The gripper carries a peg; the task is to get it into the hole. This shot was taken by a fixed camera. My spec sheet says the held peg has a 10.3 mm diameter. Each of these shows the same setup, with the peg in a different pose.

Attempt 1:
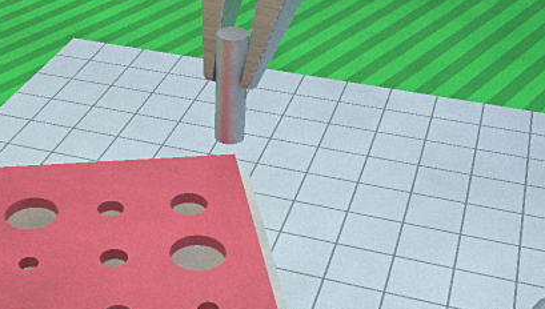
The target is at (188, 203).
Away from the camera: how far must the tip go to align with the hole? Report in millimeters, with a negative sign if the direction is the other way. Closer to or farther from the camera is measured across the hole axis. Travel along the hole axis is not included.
-29.5
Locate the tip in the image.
(229, 136)
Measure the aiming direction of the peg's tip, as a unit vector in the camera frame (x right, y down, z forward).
[0.01, 0.81, 0.58]
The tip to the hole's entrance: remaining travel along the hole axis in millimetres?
7.7 mm

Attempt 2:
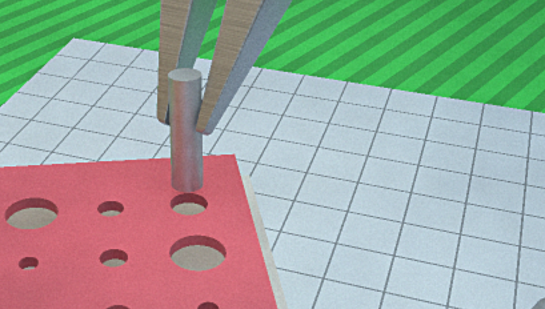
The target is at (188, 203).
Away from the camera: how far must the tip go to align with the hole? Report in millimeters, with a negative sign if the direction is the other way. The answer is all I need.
-5.8
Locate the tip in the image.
(187, 184)
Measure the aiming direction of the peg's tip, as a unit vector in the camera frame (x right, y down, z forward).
[0.03, 0.86, 0.51]
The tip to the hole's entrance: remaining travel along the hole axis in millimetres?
3.6 mm

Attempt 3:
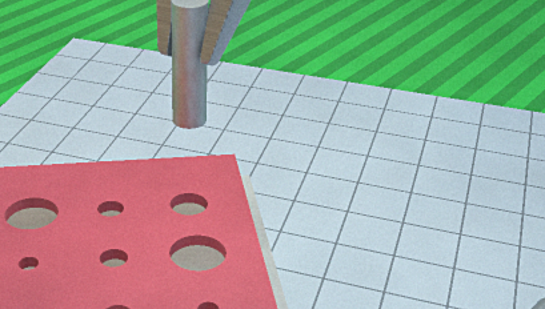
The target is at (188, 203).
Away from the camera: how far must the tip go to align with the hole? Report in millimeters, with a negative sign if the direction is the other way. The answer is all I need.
0.0
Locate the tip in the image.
(189, 120)
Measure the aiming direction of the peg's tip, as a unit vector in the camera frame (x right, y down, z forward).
[0.01, 0.81, 0.58]
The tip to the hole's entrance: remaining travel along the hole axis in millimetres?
31.2 mm

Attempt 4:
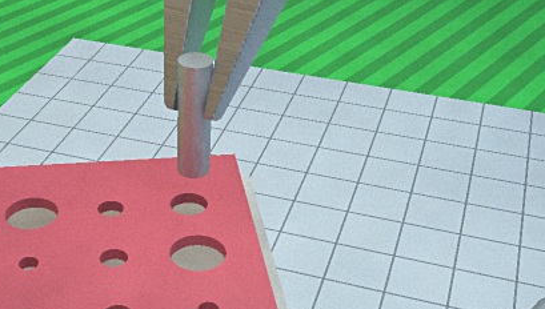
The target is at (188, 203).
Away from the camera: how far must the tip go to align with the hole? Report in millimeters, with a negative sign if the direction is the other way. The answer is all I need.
-2.5
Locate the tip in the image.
(193, 169)
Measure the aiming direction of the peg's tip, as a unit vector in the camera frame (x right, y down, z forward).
[0.00, 0.81, 0.58]
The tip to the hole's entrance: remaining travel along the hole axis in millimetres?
11.7 mm

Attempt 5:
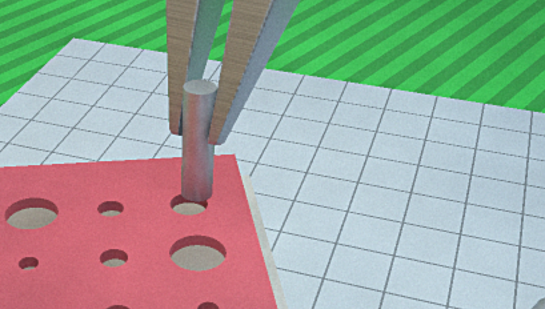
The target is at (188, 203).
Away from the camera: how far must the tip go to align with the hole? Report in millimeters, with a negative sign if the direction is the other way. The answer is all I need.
-5.7
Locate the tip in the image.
(196, 192)
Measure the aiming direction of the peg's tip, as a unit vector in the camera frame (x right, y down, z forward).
[-0.01, 0.83, 0.55]
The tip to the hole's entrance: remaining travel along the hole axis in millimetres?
0.4 mm

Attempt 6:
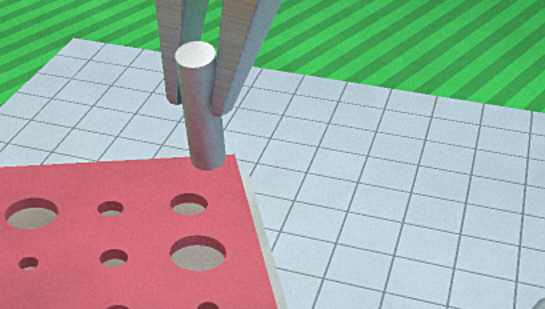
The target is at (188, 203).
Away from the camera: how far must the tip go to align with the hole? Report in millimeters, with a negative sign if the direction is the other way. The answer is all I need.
+17.8
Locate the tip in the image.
(208, 157)
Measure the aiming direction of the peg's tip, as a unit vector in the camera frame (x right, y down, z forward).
[0.12, 0.65, 0.75]
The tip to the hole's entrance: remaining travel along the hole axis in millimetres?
29.3 mm

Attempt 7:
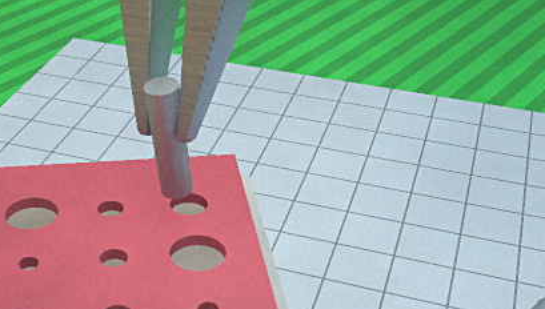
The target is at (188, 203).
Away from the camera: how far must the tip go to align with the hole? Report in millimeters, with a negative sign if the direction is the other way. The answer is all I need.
+1.0
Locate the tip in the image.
(176, 188)
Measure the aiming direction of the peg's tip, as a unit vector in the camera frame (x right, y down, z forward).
[0.12, 0.77, 0.62]
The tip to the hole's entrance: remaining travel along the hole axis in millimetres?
6.6 mm

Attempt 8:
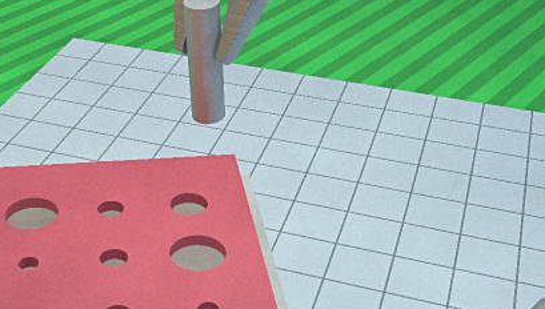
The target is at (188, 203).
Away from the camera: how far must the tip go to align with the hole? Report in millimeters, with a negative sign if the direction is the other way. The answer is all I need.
-6.1
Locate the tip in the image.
(208, 114)
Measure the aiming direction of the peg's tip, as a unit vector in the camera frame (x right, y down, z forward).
[0.08, 0.78, 0.62]
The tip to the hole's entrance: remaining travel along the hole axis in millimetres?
29.6 mm
